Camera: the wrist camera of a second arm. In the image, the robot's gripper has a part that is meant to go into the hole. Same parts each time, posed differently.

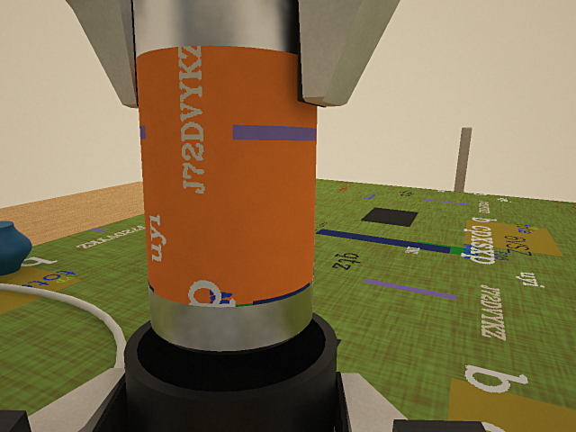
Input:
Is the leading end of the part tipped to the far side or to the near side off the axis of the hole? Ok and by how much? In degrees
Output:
0 deg

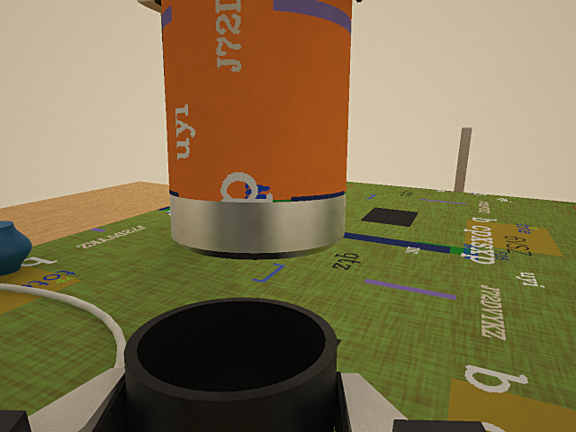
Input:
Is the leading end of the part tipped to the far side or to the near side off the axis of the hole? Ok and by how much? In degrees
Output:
near side, 1 deg

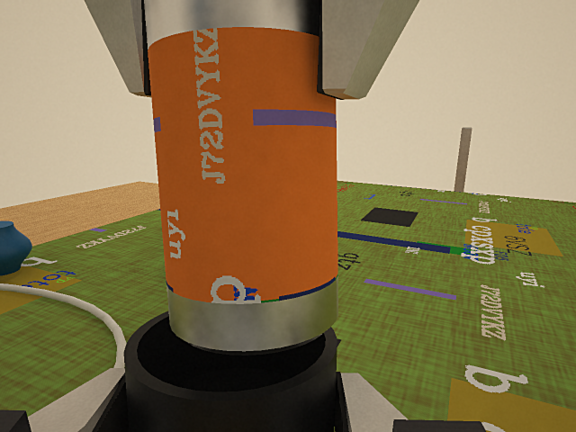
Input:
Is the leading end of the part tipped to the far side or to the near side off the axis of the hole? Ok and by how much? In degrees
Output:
near side, 2 deg
